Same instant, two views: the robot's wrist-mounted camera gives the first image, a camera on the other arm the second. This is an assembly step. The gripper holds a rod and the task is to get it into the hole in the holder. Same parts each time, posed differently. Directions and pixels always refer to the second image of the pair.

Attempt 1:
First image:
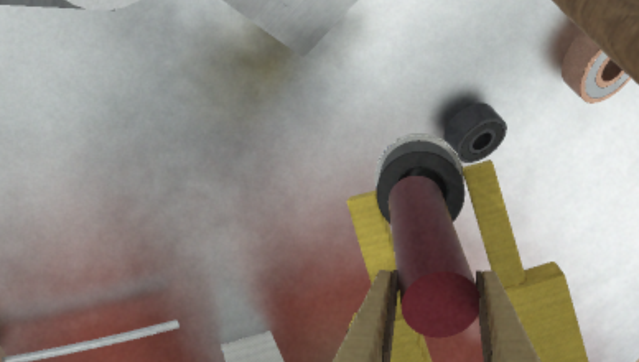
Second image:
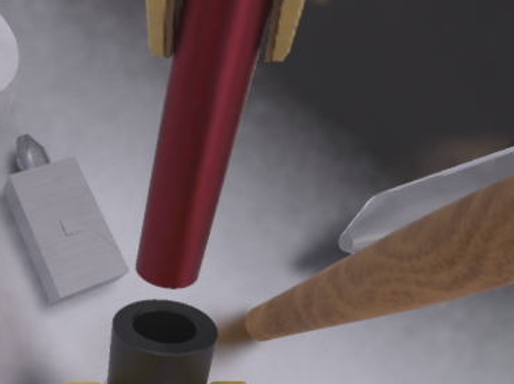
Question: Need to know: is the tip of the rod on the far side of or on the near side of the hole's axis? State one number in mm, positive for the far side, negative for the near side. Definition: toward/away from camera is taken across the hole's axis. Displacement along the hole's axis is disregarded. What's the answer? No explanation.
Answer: 1
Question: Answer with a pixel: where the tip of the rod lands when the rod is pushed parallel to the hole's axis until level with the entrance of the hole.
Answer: (159, 320)
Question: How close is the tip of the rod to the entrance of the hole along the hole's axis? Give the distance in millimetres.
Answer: 12 mm

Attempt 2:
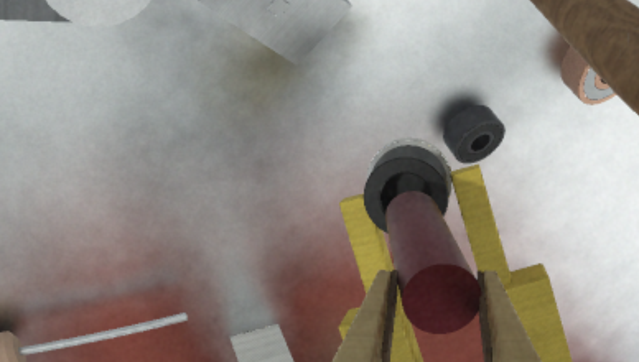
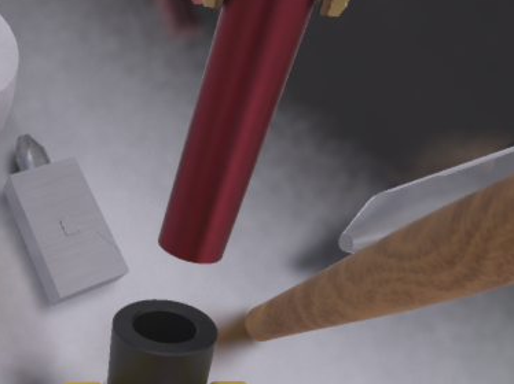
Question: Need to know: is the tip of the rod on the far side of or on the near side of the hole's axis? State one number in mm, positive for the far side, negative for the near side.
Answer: 0
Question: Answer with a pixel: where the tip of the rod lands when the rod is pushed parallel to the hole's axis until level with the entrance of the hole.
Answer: (176, 326)
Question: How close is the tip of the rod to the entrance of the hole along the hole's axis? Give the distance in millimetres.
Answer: 19 mm

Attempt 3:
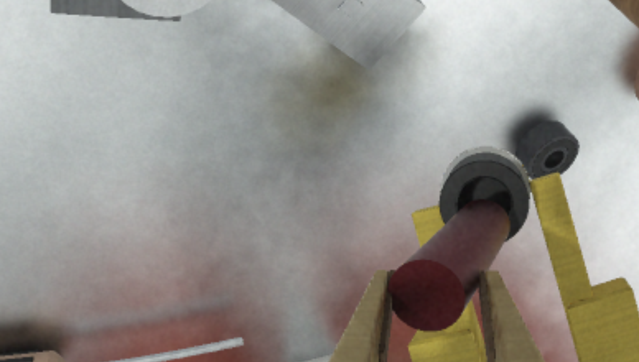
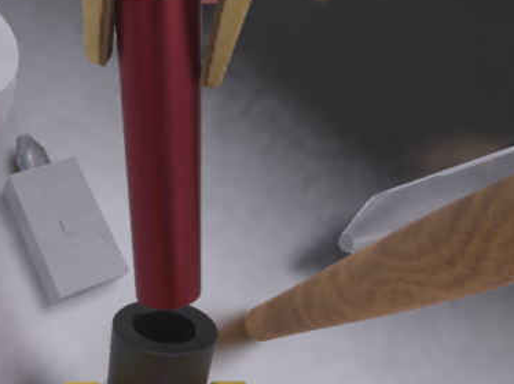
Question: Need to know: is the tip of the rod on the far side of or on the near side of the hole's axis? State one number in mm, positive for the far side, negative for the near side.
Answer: -4
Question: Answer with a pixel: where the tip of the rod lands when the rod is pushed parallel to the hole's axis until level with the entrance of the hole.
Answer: (162, 332)
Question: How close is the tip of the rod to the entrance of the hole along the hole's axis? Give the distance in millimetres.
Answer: 10 mm
